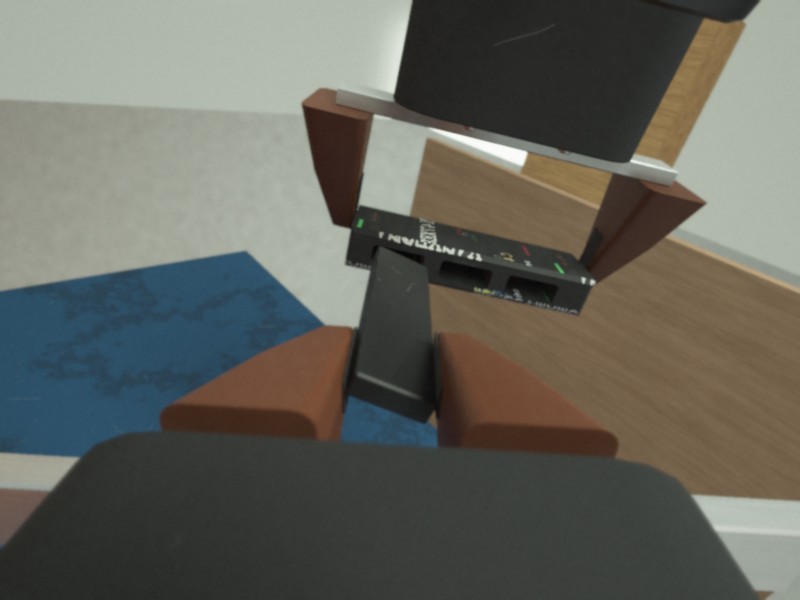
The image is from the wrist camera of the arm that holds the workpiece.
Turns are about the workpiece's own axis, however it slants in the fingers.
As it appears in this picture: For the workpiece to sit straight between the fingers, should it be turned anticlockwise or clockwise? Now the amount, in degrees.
22° anticlockwise
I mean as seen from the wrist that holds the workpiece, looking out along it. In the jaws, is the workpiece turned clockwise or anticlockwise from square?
Clockwise
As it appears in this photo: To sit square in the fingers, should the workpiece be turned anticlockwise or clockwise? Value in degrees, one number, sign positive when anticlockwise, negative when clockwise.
22
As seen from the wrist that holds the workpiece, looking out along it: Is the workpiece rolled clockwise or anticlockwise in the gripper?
Clockwise
